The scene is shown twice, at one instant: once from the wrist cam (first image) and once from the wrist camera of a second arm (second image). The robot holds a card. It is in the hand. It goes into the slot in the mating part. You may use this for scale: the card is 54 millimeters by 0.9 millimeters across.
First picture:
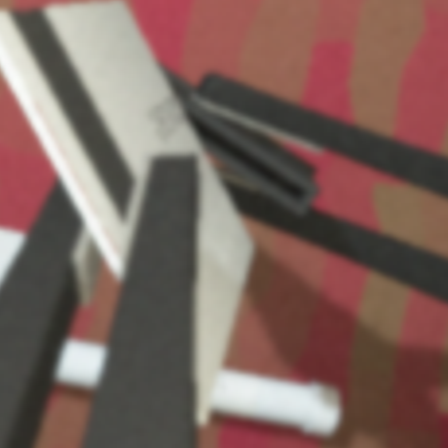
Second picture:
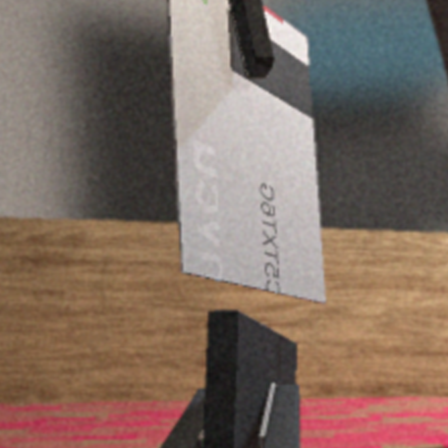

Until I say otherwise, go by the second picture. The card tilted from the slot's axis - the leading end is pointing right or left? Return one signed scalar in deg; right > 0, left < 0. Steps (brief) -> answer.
Leading end at (262, 290)
50 mm back along its center line: (251, 113)
If it were straight, that would be at (269, 107)
The difference has a component of 17.4 px left
At about 3.66 px/mm, that's 17.4 / 3.66 = 4.8 mm
Its rear end leans asin(4.8 / 50) = 6° that way, so its leading end points right
Answer: 6

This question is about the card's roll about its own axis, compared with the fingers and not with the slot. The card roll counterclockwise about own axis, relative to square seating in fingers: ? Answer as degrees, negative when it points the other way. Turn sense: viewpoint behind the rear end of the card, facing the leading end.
24

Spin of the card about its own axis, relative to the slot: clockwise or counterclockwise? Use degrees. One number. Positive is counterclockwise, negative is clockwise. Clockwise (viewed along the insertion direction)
-28

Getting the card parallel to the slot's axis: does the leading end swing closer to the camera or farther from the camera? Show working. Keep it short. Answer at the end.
Leading end at (262, 290)
50 mm back along its center line: (251, 113)
If it were straight, that would be at (269, 107)
The difference has a component of 5.6 px farther from the camera
At about 1.92 px/mm, that's 5.6 / 1.92 = 2.9 mm
Its rear end leans asin(2.9 / 50) = 3° that way, so its leading end points closer to the camera
Answer: farther

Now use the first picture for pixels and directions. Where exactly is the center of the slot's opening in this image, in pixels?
(190, 122)

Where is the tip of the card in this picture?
(187, 125)

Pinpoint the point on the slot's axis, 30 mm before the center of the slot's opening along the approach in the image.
(183, 132)

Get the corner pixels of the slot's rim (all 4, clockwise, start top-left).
(79, 40), (307, 192), (299, 203), (72, 51)

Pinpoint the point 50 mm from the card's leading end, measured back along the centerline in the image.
(144, 169)

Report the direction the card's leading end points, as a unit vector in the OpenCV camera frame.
[0.10, -0.16, 0.98]

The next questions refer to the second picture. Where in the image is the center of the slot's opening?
(261, 329)

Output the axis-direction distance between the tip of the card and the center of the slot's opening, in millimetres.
10.5 mm

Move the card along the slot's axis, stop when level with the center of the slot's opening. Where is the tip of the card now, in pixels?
(261, 329)

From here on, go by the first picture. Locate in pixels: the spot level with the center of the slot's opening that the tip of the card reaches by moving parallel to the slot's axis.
(189, 121)
